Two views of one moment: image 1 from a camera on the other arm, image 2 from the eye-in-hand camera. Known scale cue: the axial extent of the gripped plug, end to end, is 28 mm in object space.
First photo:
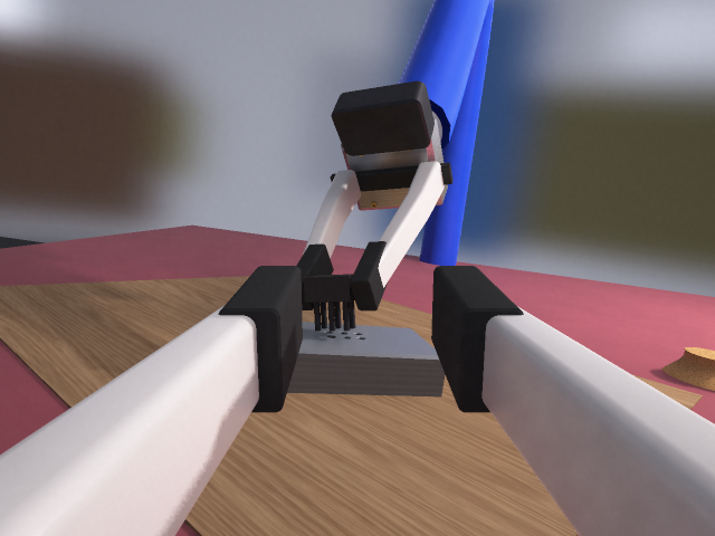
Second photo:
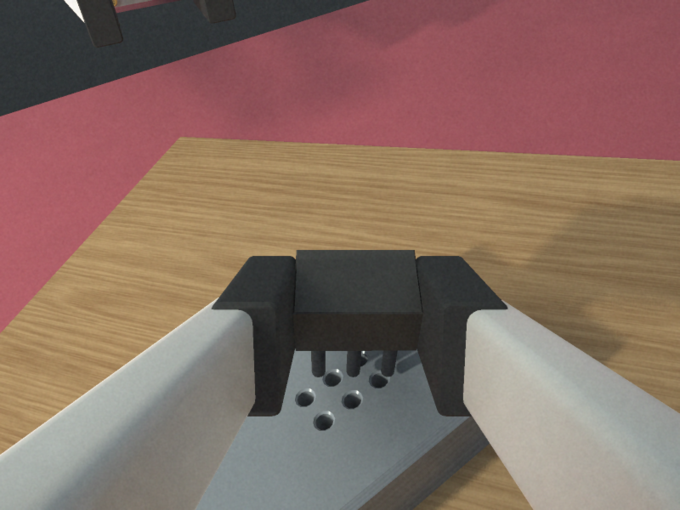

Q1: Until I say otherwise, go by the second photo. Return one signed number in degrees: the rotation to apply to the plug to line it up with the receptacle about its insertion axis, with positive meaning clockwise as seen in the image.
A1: -35
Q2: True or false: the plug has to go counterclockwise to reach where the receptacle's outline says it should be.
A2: True.
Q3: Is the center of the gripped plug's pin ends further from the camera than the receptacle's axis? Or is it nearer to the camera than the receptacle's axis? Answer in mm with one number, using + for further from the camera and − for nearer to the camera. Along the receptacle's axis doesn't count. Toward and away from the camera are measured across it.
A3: 5
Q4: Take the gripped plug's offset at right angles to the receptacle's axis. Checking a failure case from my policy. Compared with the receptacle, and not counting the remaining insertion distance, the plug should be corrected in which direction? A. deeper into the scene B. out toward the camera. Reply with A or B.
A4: B
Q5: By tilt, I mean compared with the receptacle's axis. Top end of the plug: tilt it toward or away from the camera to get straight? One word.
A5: away
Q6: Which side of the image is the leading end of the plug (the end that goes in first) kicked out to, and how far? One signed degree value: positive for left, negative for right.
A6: 11°
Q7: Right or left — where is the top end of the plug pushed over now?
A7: It is pushed over to the right.
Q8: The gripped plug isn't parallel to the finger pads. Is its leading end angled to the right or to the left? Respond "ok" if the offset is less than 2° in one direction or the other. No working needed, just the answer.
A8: ok
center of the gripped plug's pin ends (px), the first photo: (335, 329)
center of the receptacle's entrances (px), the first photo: (344, 335)
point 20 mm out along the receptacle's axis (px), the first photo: (349, 298)
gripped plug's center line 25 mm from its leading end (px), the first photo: (332, 281)
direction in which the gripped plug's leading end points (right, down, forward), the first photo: [0.06, 1.00, 0.02]
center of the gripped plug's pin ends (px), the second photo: (352, 356)
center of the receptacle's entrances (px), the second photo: (342, 388)
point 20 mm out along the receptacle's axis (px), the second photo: (323, 336)
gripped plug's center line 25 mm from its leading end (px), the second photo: (356, 289)
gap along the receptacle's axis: 4 mm
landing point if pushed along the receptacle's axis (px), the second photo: (355, 365)
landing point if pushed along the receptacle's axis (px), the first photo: (334, 336)
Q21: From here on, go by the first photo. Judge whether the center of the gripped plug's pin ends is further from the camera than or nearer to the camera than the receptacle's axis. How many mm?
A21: nearer, 4 mm
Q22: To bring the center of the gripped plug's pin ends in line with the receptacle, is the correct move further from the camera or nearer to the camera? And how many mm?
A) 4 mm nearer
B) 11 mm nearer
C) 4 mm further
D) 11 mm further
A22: C
